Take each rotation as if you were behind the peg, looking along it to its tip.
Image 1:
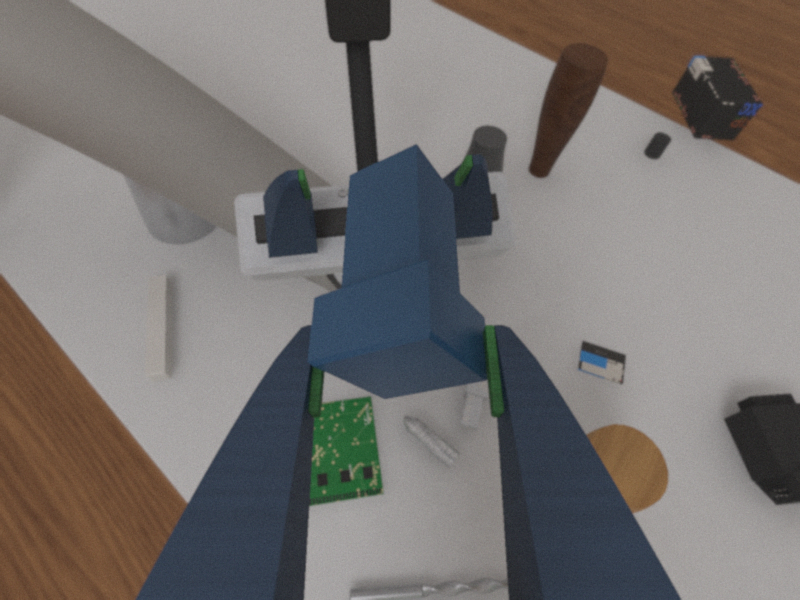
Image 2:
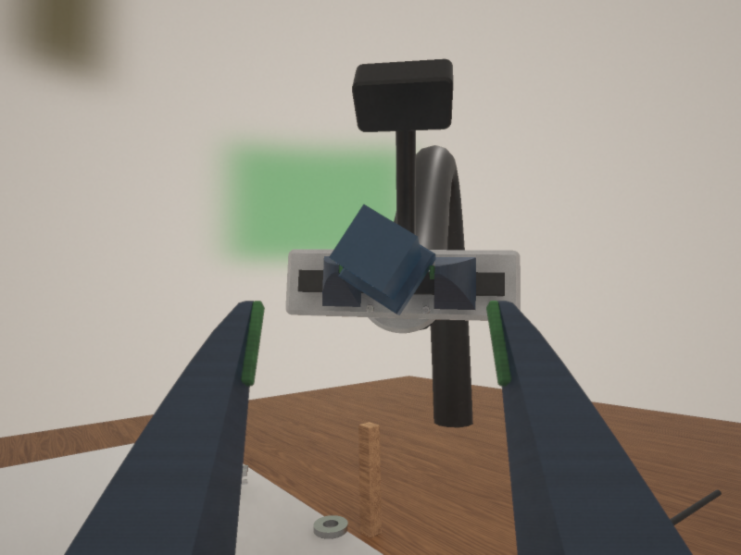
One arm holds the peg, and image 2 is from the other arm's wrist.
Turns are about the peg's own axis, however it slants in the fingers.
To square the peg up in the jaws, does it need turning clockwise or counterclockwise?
clockwise
